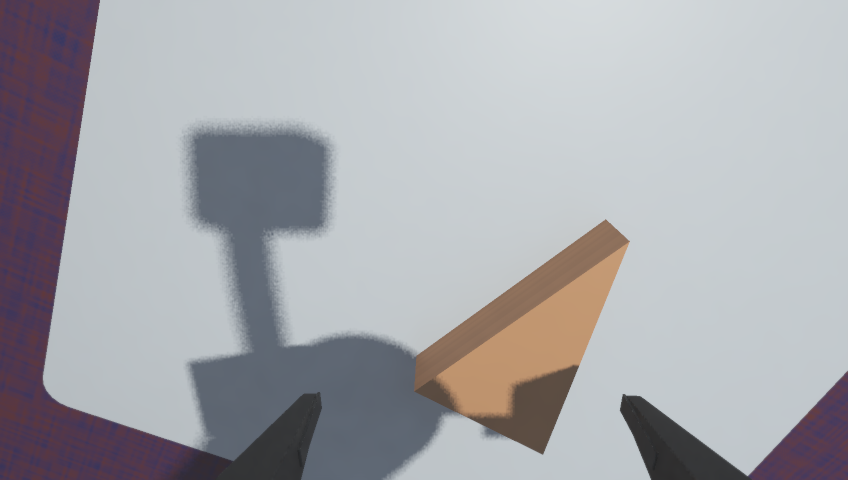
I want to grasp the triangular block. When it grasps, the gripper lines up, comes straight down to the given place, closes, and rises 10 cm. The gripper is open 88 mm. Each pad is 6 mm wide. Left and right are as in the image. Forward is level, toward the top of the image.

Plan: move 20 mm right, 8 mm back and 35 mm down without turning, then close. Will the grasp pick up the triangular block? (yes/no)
yes
